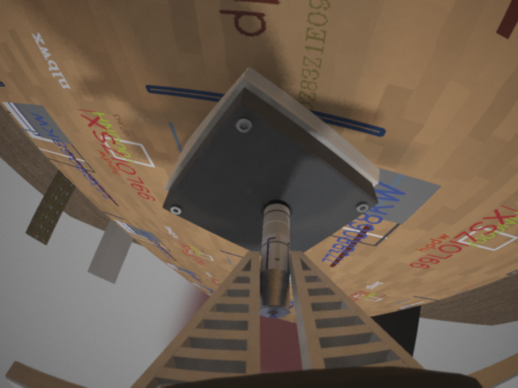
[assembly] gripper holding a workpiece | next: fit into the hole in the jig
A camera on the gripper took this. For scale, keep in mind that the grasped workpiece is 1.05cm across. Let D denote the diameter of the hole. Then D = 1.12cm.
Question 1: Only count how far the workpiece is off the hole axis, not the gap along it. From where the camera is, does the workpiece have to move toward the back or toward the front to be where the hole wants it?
back
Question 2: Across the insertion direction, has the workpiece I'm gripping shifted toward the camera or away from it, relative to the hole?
It has shifted toward the camera.
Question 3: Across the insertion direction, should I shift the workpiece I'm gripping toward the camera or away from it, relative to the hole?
I should shift it away from the camera.
